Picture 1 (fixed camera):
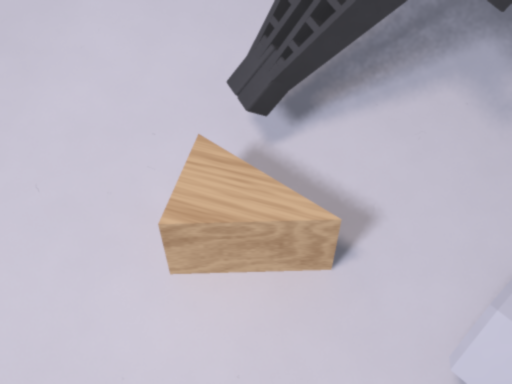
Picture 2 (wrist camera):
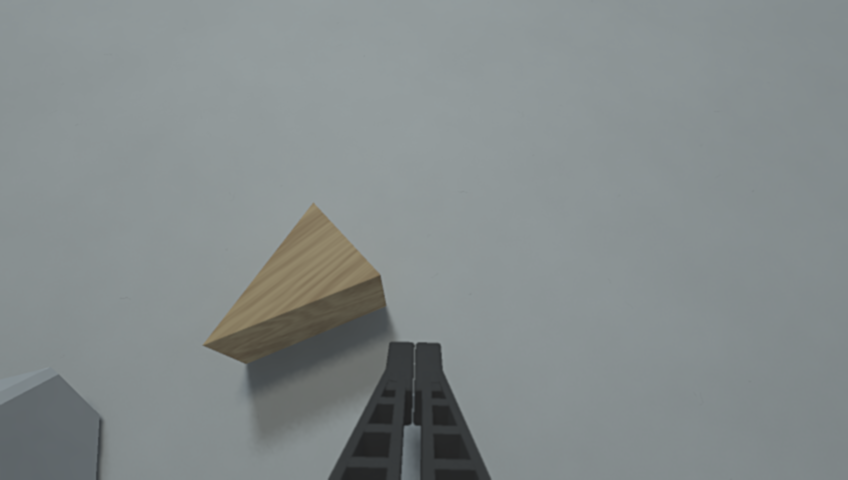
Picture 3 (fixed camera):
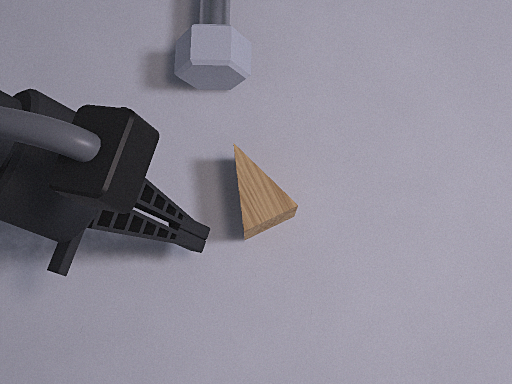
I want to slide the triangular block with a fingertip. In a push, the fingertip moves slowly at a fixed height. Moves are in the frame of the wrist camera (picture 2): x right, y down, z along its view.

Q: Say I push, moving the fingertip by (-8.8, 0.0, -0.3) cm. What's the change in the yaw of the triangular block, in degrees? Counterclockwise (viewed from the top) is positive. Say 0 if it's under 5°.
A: 0
